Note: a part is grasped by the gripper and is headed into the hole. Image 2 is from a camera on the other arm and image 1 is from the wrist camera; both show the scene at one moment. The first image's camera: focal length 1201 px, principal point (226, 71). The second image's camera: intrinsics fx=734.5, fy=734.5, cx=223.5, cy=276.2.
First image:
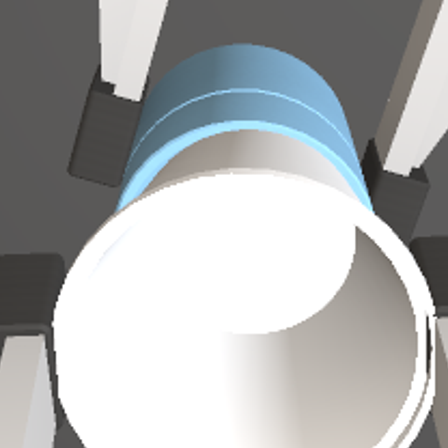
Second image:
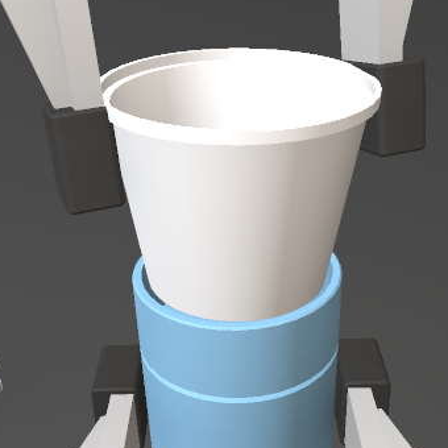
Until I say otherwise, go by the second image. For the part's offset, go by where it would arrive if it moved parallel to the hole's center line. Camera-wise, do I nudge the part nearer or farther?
farther
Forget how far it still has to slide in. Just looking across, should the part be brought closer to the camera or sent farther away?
farther away
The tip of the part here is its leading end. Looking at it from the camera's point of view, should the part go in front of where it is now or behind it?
behind
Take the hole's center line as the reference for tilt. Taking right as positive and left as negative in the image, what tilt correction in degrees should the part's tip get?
2°
